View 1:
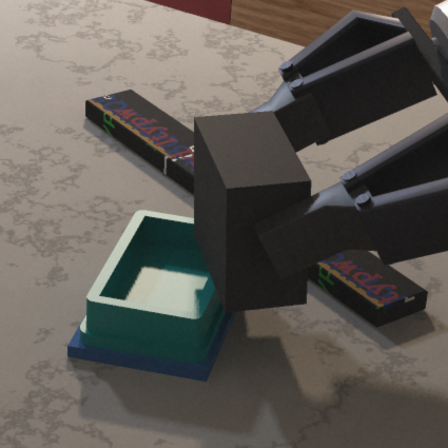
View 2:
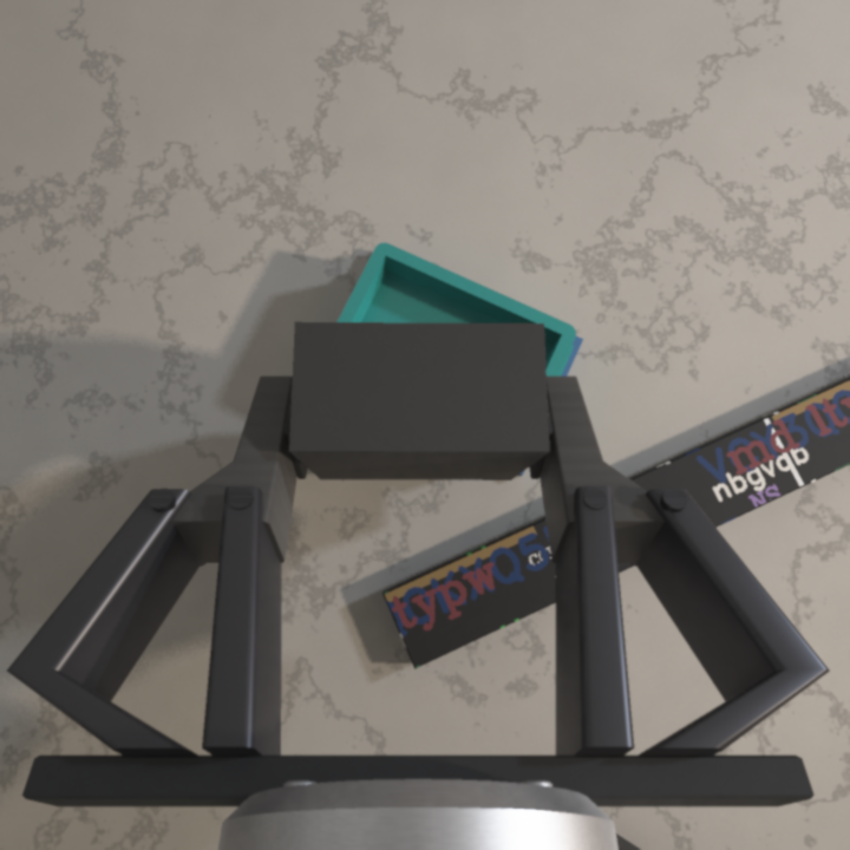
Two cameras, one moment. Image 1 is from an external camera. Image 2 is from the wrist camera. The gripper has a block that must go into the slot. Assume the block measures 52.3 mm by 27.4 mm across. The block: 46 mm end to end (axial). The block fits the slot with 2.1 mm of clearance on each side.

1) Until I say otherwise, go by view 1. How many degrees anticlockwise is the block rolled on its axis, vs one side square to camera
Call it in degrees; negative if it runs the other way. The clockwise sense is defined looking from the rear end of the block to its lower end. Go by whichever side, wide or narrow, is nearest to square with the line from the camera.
13

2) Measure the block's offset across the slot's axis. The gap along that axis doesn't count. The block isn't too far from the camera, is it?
No, it isn't.

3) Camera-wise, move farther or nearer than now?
Farther

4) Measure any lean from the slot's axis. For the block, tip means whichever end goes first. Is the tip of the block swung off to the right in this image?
Yes.

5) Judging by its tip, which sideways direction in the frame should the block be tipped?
Left

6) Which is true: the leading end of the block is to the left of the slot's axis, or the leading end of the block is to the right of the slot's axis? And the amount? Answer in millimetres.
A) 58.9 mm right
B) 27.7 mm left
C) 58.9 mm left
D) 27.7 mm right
D

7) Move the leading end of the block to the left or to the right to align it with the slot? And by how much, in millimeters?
27.7 mm left

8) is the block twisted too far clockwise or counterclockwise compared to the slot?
counterclockwise

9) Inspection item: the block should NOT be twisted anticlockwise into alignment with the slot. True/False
True

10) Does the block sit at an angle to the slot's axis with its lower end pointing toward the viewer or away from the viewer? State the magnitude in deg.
1° toward
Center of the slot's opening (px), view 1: [167, 261]
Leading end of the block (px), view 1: [248, 268]
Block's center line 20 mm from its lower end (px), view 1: [249, 217]
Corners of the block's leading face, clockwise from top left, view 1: [193, 235], [269, 227], [306, 304], [225, 312]
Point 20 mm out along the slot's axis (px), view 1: [169, 210]
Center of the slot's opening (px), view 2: [450, 341]
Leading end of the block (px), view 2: [416, 431]
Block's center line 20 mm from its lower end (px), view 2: [417, 414]
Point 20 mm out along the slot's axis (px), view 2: [454, 318]
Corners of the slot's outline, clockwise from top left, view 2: [385, 255], [562, 334], [517, 432], [337, 349]
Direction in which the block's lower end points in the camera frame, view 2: [-0.02, 0.20, 0.98]
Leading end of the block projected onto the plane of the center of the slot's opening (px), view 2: [416, 431]
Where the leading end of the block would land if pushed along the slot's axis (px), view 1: [248, 271]
